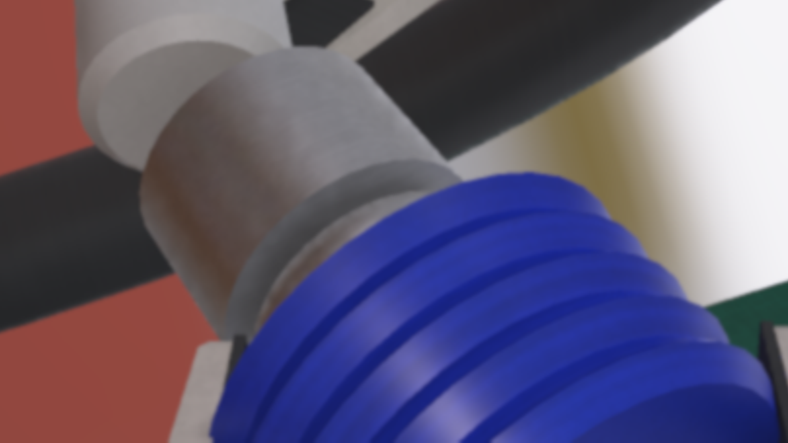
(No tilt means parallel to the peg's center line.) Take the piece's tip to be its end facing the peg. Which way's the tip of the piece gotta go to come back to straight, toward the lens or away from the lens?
Toward

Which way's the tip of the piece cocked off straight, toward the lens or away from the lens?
Away

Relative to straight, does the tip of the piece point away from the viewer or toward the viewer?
away

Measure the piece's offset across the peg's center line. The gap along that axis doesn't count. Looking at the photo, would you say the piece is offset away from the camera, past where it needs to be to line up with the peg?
Yes

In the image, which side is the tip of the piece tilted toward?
Left

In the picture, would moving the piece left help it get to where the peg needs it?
Yes

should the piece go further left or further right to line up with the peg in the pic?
further left
